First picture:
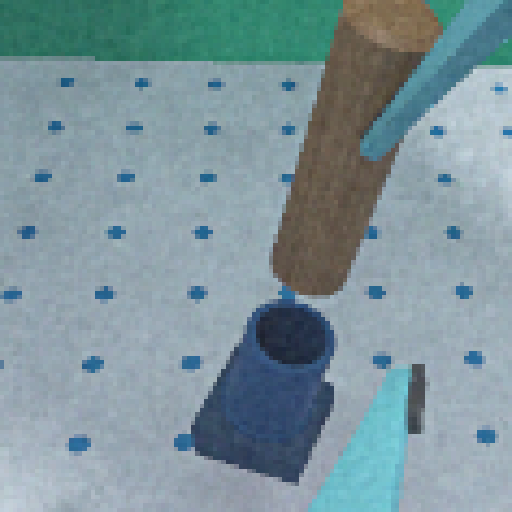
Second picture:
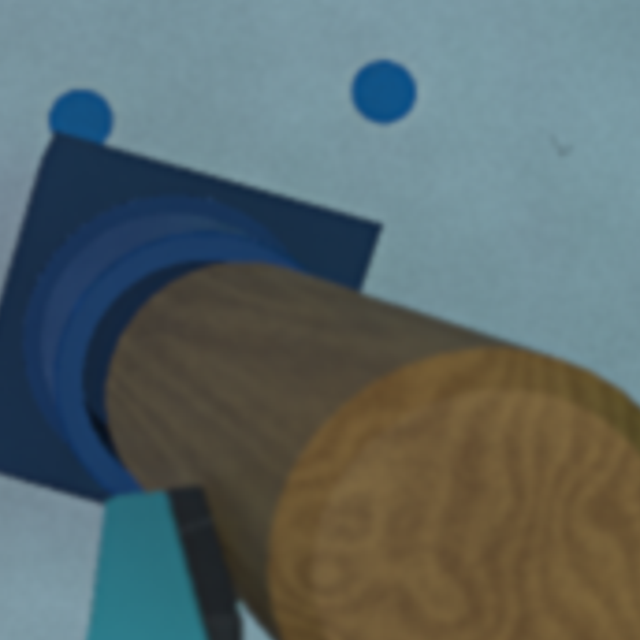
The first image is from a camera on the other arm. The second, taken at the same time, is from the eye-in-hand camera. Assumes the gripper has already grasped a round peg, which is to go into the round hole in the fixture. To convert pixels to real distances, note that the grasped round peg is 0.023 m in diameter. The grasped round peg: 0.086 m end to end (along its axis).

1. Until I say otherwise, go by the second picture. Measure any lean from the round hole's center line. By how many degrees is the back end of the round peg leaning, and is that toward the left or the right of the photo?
2.8°, toward the right.
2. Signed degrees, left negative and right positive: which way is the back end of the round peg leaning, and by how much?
+2.8°
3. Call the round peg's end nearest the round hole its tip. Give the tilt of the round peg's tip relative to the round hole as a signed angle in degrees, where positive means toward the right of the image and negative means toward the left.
-2.8°
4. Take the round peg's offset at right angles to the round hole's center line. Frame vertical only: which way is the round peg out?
Toward the top
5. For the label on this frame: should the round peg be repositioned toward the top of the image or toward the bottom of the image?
Bottom
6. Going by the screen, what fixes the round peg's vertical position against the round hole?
Bring it lower
